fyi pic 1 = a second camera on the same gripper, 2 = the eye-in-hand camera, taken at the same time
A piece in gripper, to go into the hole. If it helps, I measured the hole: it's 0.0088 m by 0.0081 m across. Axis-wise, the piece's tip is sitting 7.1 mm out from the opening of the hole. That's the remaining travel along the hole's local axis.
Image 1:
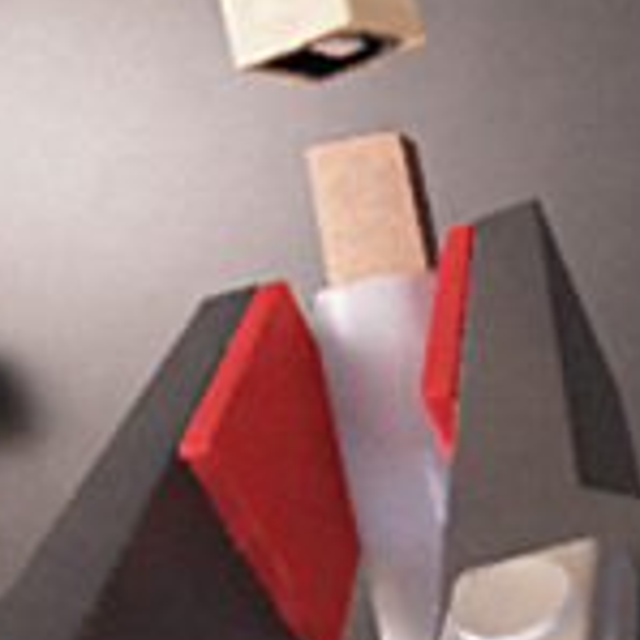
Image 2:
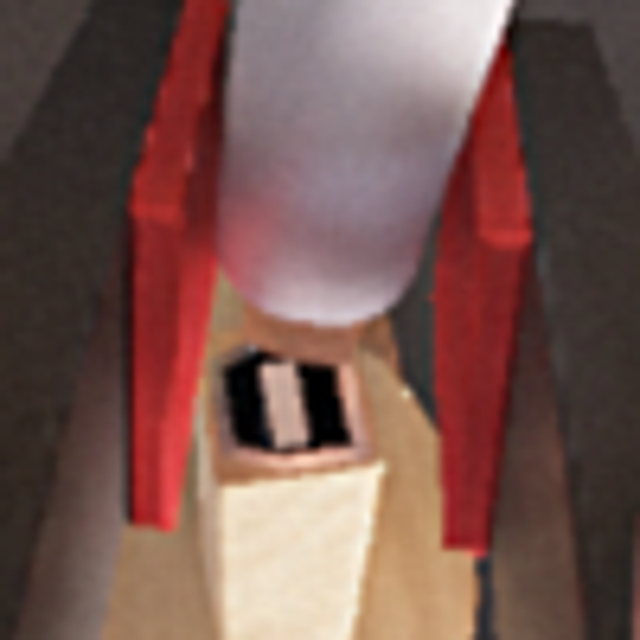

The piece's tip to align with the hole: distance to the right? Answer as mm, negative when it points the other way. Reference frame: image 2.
-0.5
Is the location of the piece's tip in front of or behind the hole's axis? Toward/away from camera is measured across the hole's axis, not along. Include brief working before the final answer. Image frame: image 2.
Image 2: tip at (298, 307), hole at (285, 399)
Image 1: tip at (364, 145), hole at (334, 55)
Let g be the gap along the axis, d the offset away from image 2's camera, and s the offset to the right in image 2
s ≈ 0.5 mm
In image 2 it looks 6.3 mm out along the axis: 0.42 g + 0.91 d = 6.3
In image 1 it looks 7.9 mm out along the axis: 0.96 g + 0.27 d + 0.08 s = 7.9
Solving: g = 7.2 mm, d = 3.6 mm
Answer: Behind
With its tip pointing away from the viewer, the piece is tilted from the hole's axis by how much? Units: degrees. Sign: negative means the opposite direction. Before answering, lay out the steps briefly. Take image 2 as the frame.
Tip at (298, 307)
30 mm back along its center line: (350, 79)
If it were straight, that would be at (317, 43)
The difference has a component of 31.9 px toward the viewer
At about 15.27 px/mm, that's 31.9 / 15.27 = 2.1 mm
Its rear end leans asin(2.1 / 30) = 4° that way, so its tip points away from the viewer
Answer: +4
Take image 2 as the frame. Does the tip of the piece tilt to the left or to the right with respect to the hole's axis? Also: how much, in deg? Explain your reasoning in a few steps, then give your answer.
Tip at (298, 307)
30 mm back along its center line: (350, 79)
If it were straight, that would be at (317, 43)
The difference has a component of 35.2 px to the right
At about 19.02 px/mm, that's 35.2 / 19.02 = 1.9 mm
Its rear end leans asin(1.9 / 30) = 4° that way, so its tip points to the left
Answer: 4° left
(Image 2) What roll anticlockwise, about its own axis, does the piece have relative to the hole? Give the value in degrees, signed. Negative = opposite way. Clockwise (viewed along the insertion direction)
-13
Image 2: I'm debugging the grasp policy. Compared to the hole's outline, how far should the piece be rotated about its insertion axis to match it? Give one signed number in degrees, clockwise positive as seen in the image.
-13°
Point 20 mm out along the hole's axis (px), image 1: (401, 292)
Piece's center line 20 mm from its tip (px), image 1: (413, 382)
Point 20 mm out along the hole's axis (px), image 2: (293, 260)
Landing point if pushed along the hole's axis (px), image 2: (295, 353)
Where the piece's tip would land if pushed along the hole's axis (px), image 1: (343, 65)
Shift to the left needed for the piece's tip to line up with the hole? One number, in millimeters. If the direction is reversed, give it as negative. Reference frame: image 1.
+0.5
